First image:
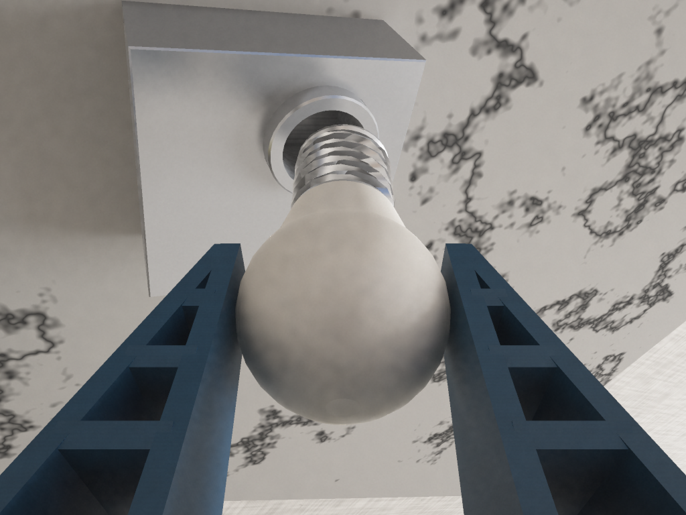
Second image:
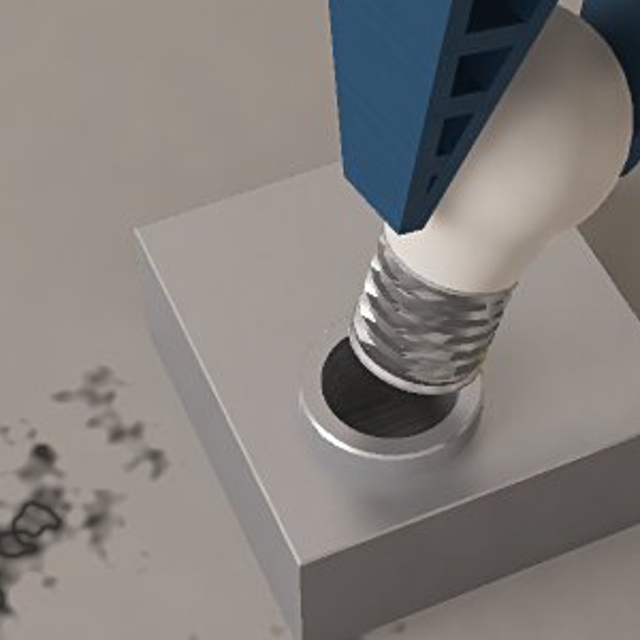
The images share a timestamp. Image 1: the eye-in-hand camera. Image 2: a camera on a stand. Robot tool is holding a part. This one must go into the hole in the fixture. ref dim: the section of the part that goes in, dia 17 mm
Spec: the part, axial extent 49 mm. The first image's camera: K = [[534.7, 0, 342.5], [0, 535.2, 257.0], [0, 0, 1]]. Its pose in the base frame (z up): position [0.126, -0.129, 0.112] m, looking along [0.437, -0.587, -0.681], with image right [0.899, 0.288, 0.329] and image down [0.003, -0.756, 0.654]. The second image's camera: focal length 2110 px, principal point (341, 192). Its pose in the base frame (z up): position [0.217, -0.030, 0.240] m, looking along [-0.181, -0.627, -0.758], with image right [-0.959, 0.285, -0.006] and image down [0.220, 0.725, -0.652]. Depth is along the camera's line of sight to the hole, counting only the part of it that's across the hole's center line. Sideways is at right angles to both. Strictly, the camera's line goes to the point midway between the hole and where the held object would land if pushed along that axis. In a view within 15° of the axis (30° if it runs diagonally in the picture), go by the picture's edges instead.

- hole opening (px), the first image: (325, 151)
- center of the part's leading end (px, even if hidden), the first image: (343, 163)
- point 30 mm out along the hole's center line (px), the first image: (383, 248)
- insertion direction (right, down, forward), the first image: [-0.33, -0.65, 0.68]
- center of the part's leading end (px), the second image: (413, 348)
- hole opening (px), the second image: (391, 379)
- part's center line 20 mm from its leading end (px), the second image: (463, 223)
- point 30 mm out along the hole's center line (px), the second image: (394, 225)
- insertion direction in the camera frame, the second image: [0.01, 0.65, 0.76]
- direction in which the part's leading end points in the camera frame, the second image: [-0.27, 0.76, 0.60]
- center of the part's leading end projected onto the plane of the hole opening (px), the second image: (411, 401)
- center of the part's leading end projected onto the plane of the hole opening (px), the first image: (324, 132)
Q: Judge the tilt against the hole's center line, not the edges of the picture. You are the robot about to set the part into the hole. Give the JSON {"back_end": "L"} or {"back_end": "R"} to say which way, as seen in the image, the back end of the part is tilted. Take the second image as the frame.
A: {"back_end": "R"}
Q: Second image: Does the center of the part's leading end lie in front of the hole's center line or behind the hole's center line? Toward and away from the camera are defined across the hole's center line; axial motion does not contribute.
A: in front
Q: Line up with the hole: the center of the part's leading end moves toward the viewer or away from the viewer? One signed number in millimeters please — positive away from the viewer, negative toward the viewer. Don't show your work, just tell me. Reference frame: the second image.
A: +3.2
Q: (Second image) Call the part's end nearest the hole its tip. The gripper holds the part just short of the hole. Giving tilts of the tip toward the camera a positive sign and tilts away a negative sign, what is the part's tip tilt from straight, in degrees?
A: +12°
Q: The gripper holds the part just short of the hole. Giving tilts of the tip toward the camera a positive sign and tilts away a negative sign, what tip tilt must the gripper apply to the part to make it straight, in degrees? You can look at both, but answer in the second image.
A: -12°
